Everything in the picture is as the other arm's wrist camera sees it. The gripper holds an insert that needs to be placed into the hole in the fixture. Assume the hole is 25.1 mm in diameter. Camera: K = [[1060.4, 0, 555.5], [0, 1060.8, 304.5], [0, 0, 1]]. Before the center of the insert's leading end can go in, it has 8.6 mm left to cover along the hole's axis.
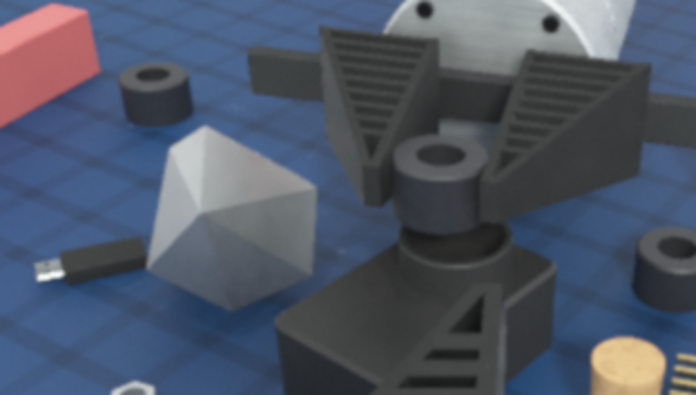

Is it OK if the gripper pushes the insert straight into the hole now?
No. Tilt the insert's top 2.5 deg nearer to the camera, pivoting on its leading end. Move the insert 4 mm to the right and 2 mm further from the camera. Then guide it straight in.
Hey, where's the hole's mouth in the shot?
[455, 234]
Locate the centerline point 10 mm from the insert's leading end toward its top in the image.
[441, 172]
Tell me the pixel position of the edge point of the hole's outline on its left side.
[405, 234]
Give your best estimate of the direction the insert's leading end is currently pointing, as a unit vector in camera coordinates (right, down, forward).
[-0.06, 0.83, 0.56]
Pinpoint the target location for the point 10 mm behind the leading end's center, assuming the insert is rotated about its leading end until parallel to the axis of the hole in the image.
[440, 173]
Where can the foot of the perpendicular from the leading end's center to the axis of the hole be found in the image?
[455, 204]
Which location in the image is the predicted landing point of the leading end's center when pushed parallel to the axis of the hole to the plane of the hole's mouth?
[441, 239]
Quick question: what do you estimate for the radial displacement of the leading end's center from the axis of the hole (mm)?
4 mm
